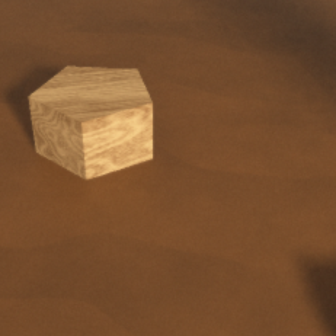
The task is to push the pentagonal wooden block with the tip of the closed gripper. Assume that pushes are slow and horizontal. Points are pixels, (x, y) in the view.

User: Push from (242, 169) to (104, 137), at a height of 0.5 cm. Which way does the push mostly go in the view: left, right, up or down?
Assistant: left

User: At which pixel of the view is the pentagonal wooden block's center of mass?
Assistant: (95, 118)

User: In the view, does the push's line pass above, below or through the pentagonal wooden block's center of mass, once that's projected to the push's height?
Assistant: Through it

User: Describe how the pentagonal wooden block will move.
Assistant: It slides along with almost no turn.
